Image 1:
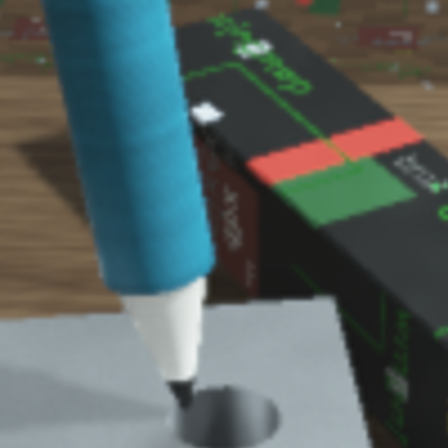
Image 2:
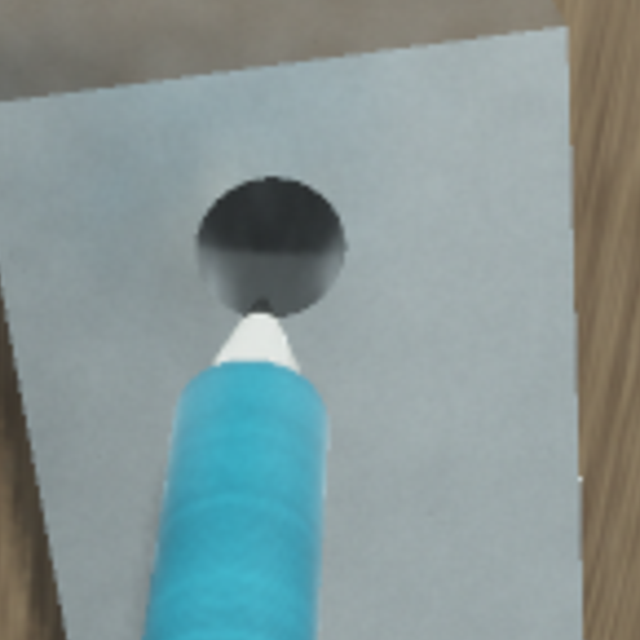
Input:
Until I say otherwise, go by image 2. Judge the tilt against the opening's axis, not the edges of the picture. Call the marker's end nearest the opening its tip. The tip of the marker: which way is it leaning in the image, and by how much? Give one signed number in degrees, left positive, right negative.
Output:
-6.3°

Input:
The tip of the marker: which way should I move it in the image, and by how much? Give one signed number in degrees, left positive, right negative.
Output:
6.3°

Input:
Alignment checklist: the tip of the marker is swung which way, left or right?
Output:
right

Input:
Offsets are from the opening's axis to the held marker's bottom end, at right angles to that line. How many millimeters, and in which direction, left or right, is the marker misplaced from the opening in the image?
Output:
1.4 mm, left

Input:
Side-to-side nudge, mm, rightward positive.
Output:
1.4 mm

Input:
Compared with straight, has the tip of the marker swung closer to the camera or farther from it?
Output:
closer

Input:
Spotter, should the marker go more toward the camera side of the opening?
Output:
Yes

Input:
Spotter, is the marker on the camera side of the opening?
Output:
No

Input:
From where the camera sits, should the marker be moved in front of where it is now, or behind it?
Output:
in front
